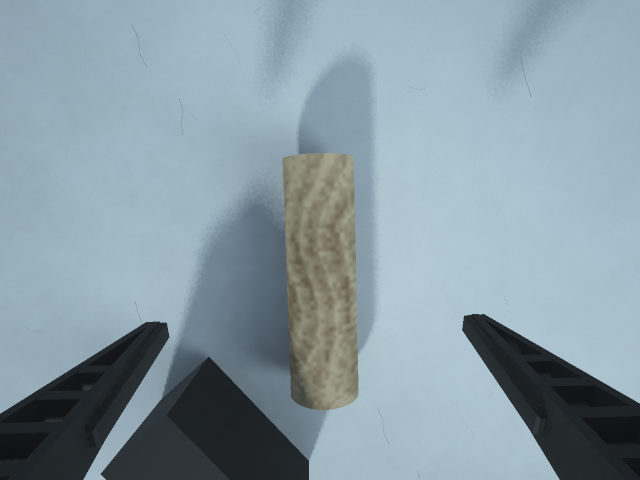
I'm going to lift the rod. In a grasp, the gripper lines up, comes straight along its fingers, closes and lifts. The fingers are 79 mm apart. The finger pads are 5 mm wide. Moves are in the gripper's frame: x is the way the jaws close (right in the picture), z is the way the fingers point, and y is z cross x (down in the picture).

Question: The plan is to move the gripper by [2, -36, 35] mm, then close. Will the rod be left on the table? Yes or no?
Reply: Yes

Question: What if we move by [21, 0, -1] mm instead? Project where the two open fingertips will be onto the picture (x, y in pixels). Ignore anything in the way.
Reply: [246, 329] and [540, 322]

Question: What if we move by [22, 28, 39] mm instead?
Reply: [272, 333] and [472, 329]
